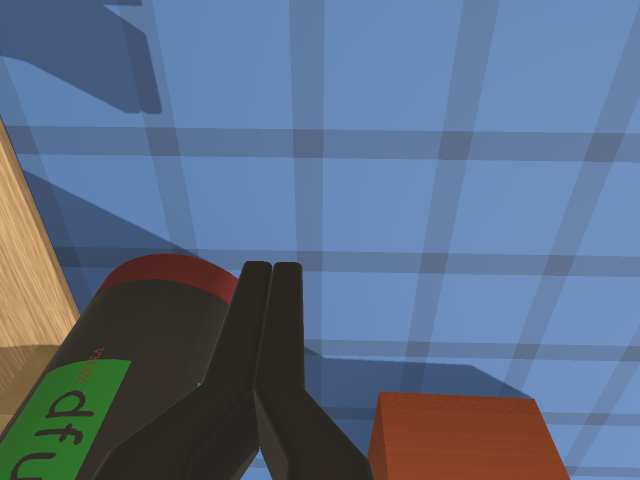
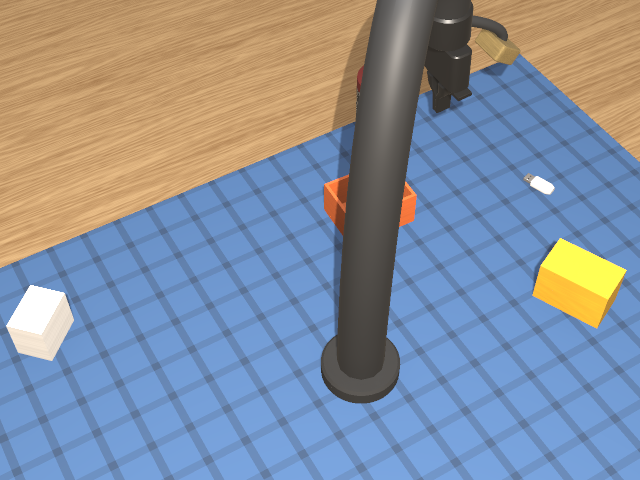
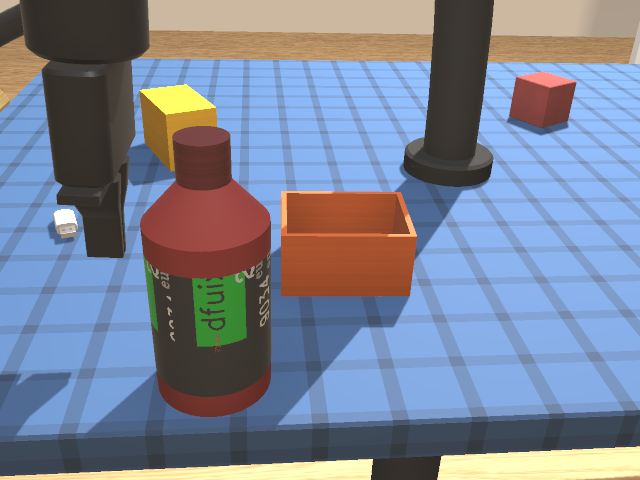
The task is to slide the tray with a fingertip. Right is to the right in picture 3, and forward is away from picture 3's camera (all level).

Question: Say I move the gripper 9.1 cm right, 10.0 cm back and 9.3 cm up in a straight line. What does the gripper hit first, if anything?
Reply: The bottle
